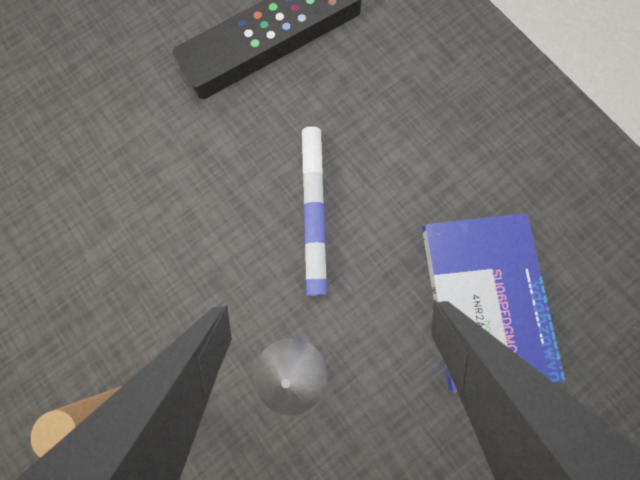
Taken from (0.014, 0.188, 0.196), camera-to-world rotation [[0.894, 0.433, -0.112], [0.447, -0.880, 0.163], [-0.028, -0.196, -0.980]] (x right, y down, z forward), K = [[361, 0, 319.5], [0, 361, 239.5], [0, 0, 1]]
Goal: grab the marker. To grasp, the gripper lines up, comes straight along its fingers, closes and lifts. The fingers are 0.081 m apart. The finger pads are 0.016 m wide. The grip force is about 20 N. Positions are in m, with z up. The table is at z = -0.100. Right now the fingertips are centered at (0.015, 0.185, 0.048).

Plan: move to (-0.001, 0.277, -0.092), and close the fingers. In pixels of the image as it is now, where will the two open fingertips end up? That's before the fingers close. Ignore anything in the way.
(313, 206) and (411, 203)

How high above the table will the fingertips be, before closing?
0.008 m

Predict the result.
A finger hits the marker on the way in.
